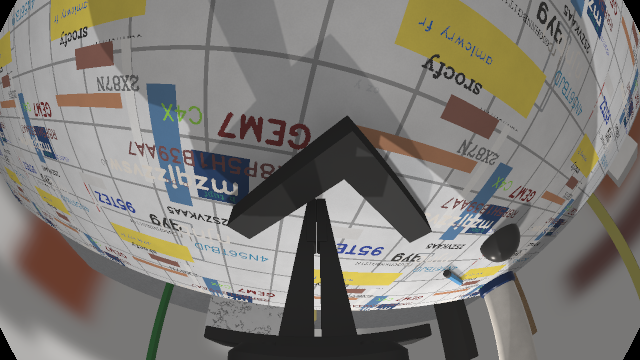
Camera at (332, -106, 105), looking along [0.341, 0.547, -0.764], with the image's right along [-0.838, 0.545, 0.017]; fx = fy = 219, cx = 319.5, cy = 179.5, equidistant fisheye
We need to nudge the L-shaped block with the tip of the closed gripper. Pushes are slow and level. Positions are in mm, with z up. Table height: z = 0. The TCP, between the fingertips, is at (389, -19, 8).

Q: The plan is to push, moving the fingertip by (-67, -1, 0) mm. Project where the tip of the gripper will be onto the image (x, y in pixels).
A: (412, 158)

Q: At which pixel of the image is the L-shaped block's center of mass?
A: (340, 194)

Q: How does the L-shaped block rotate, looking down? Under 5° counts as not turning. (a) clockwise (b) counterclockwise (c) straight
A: c

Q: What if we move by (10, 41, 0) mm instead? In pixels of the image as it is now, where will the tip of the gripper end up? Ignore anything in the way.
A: (334, 239)
